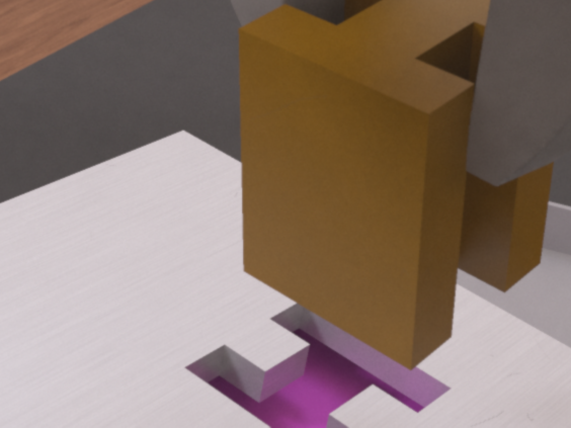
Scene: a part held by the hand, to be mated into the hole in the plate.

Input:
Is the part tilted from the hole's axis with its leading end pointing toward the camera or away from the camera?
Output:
Away
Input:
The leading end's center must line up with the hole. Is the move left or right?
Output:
Left
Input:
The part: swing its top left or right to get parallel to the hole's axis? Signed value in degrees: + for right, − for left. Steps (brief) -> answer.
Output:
Leading end at (391,267)
30 mm back along its center line: (401,97)
If it were straight, that would be at (432,89)
The difference has a component of 29.4 px left
At about 7.3 px/mm, that's 29.4 / 7.3 = 4.0 mm
Its top leans asin(4.0 / 30) = 8° that way, so its leading end points right
Answer: 8
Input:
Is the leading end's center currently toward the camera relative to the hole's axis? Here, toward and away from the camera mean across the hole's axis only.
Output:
Yes
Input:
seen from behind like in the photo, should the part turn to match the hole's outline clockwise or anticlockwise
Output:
anticlockwise
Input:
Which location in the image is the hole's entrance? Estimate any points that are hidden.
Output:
(319,378)
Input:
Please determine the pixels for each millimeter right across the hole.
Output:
6.0
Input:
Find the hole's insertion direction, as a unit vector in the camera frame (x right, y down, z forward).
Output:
[-0.13, 0.87, 0.47]
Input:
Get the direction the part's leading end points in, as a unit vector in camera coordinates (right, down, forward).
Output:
[0.03, 0.84, 0.55]
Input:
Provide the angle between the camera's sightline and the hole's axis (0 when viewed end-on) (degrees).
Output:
53°
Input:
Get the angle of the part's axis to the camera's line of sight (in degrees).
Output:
51°
